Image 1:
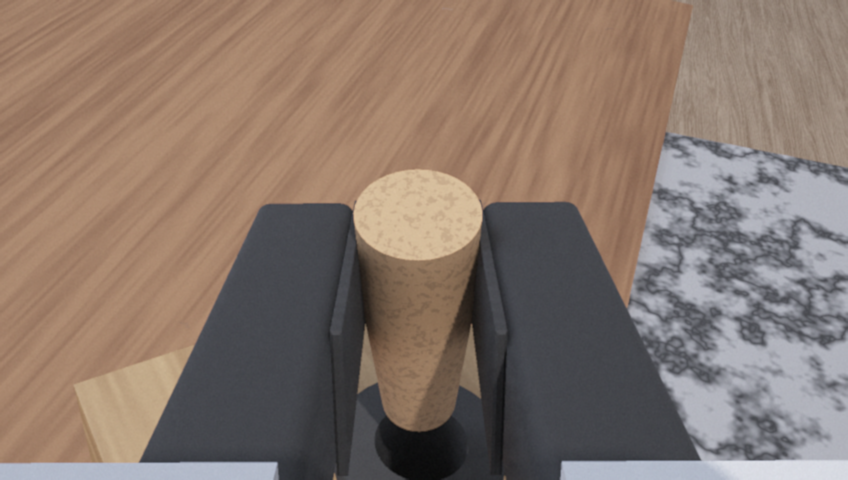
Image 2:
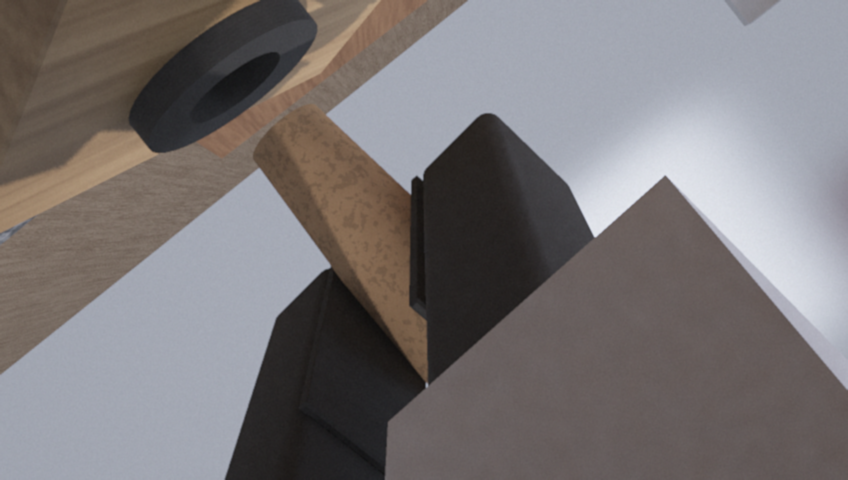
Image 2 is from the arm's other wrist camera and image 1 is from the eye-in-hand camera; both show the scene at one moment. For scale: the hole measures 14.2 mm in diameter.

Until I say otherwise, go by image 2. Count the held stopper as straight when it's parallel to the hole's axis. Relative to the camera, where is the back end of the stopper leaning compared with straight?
Toward the camera
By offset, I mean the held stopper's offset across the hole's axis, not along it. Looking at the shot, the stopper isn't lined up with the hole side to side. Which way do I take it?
Left
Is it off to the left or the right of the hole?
right
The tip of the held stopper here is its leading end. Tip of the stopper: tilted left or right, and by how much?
Left by 3°
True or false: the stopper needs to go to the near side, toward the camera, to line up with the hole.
True
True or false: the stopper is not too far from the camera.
False
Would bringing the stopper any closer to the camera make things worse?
No
